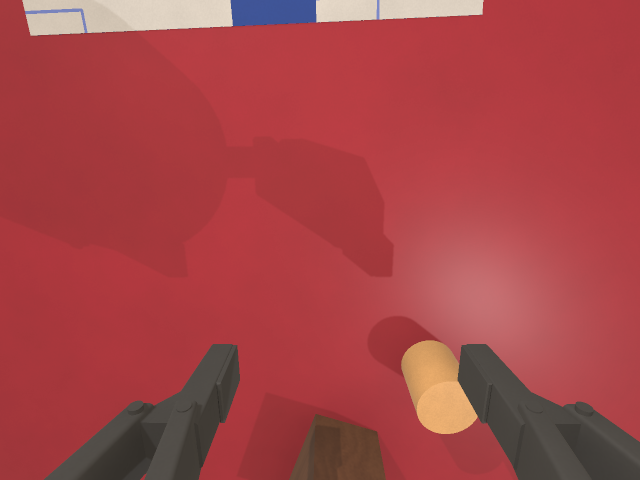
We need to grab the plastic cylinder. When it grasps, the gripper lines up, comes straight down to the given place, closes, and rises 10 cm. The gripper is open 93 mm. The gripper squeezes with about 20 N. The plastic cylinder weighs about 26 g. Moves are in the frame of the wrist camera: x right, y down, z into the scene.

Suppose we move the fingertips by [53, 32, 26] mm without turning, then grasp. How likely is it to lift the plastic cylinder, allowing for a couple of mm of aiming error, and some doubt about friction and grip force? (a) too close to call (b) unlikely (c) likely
a
